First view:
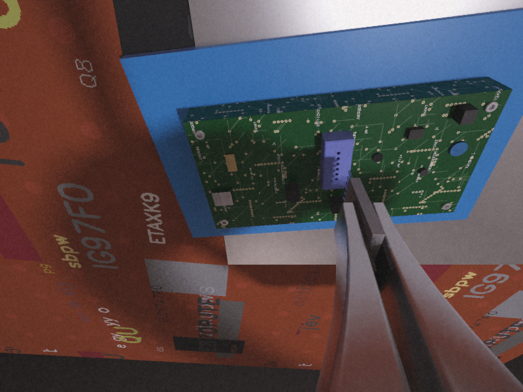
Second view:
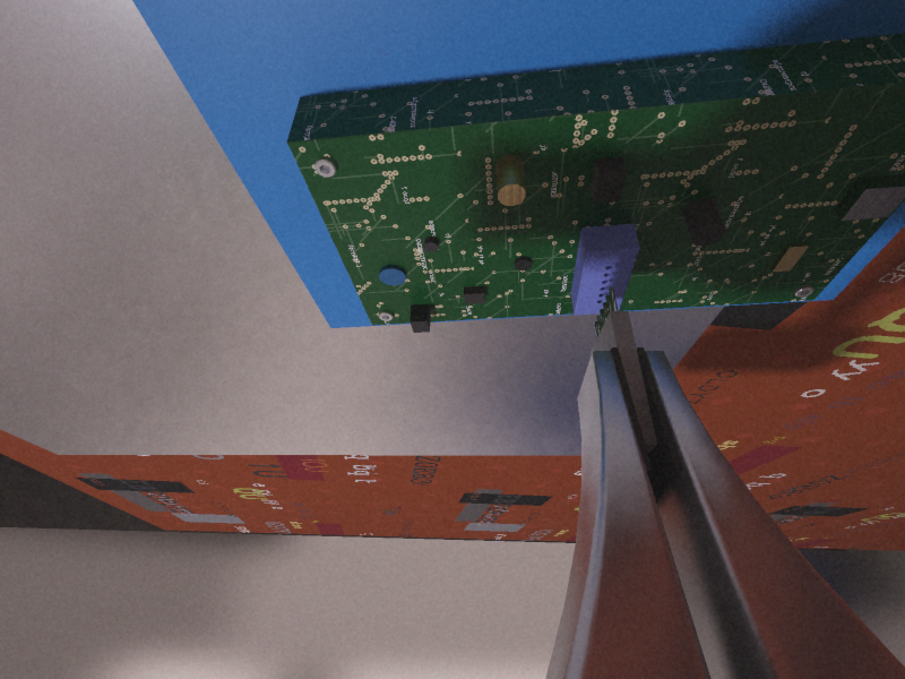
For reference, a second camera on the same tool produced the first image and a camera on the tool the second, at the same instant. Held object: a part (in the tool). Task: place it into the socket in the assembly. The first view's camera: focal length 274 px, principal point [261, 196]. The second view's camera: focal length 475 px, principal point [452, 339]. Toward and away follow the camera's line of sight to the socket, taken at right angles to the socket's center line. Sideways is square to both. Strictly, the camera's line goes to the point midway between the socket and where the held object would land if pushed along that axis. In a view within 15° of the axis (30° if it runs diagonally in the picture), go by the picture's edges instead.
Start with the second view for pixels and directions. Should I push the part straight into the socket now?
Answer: No. Roll the part 5° anticlockwise, as seen from its rear end. Move the part 1 mm to the right and 4 mm away from the viewer. Then guide it straight in.

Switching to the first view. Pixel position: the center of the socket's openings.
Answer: [337, 166]

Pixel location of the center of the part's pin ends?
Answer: [346, 184]

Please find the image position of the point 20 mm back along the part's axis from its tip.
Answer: [359, 221]

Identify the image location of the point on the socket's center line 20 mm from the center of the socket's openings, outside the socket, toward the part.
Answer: [349, 199]

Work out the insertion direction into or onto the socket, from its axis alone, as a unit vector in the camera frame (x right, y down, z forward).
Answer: [0.01, -0.65, 0.76]

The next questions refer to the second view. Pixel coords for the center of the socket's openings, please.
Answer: [604, 285]

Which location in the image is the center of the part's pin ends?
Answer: [603, 306]

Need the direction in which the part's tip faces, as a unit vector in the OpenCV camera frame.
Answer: [0.00, -0.86, 0.50]

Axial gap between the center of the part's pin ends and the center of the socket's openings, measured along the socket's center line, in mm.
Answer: 8 mm

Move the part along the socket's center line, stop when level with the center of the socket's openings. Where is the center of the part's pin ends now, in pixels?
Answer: [597, 277]

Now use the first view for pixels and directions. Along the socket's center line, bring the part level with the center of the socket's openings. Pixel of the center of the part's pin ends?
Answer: [341, 172]

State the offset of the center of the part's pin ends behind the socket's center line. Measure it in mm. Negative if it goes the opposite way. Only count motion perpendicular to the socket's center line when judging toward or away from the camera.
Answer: 4

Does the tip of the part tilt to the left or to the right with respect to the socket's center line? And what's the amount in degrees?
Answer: 0°
